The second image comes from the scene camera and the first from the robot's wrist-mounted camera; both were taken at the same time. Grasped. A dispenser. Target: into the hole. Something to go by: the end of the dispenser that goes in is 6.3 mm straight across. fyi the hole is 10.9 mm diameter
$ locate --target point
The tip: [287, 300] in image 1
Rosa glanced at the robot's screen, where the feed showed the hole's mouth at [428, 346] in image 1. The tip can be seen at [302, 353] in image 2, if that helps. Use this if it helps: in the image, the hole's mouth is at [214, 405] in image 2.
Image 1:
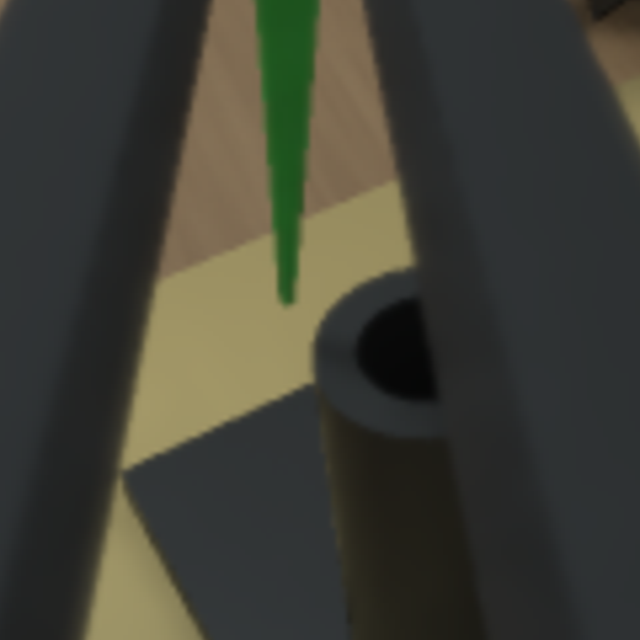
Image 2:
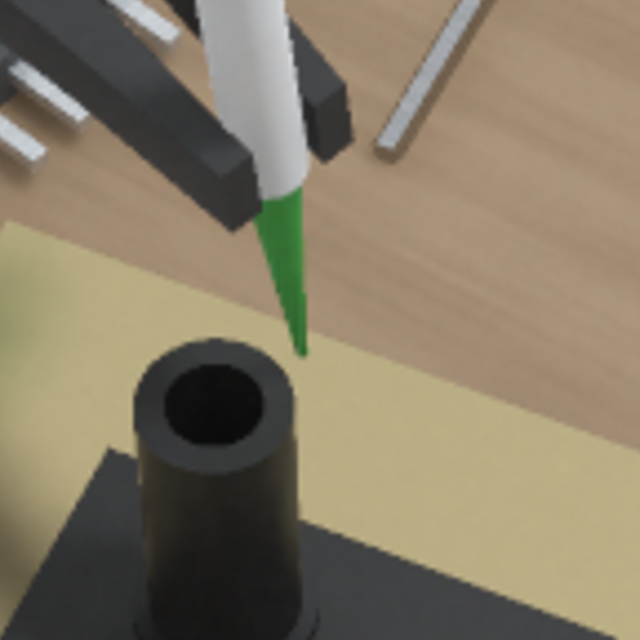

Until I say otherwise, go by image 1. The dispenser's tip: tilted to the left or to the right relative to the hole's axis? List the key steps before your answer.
Tip at [287, 300]
20 mm back along its center line: [287, 71]
If it were straight, that would be at [255, 78]
The difference has a component of 32.4 px to the right
At about 13.96 px/mm, that's 32.4 / 13.96 = 2.3 mm
Its top leans asin(2.3 / 20) = 7° that way, so its tip points to the left
So: left
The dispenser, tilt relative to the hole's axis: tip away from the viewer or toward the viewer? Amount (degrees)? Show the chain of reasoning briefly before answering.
Tip at [287, 300]
20 mm back along its center line: [287, 71]
If it were straight, that would be at [255, 78]
The difference has a component of 4.5 px away from the viewer
At about 8.24 px/mm, that's 4.5 / 8.24 = 0.5 mm
Its top leans asin(0.5 / 20) = 1° that way, so its tip points toward the viewer
So: toward, 1°
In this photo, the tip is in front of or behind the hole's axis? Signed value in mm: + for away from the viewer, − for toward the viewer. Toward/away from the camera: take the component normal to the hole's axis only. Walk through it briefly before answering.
Image 1: tip at [287, 300], hole at [428, 346]
Image 2: tip at [302, 353], hole at [214, 405]
Let g be the gap along the axis, d the offset away from image 1's camera, and s the offset to the right in image 1
s ≈ -10.0 mm
In image 1 it looks 4.2 mm out along the axis: 0.73 g + 0.68 d + 0.03 s = 4.2
In image 2 it looks 5.0 mm out along the axis: 0.56 g - 0.64 d - 0.52 s = 5.0
Solving: g = 3.2 mm, d = 3.1 mm
So: 3.1
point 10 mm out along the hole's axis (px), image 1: [416, 238]
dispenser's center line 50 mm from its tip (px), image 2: [258, 107]
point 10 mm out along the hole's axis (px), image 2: [210, 352]
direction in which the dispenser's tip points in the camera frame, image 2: [0.08, 0.40, 0.91]
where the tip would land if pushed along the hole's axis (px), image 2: [302, 370]
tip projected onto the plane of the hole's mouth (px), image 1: [292, 334]
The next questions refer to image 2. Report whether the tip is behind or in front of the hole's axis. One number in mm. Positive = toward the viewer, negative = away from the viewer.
-4.0
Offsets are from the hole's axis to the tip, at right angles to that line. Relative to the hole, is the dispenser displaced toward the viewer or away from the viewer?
Away from the viewer
